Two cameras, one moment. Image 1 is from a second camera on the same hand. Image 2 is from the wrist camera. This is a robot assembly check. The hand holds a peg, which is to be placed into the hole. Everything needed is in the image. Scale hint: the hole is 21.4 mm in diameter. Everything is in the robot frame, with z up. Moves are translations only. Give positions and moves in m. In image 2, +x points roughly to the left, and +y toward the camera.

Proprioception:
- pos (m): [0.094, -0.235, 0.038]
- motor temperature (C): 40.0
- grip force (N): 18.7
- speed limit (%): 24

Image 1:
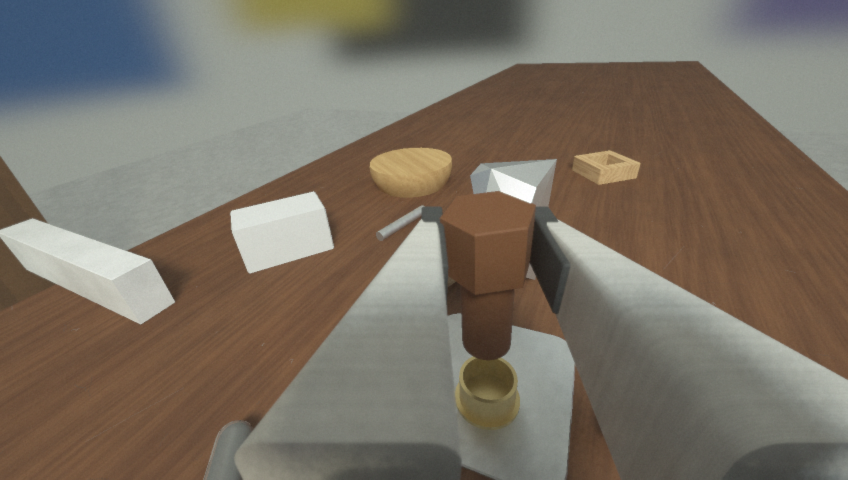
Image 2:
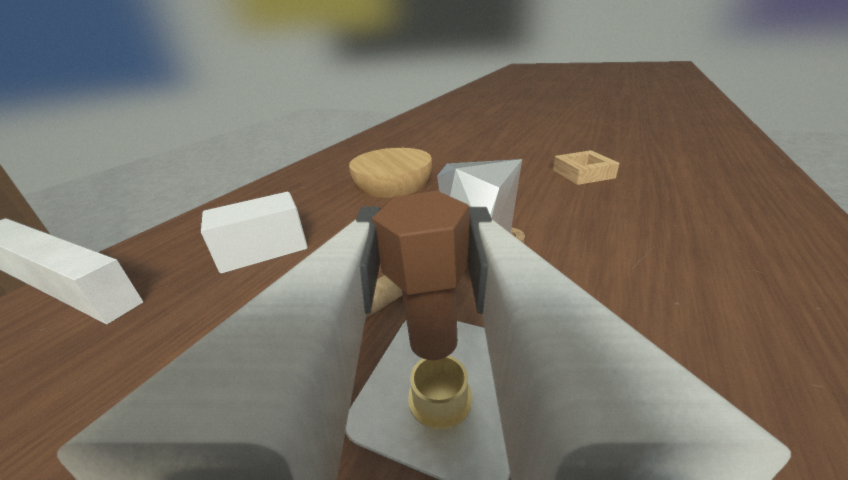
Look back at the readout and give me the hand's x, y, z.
[0.094, -0.235, 0.038]
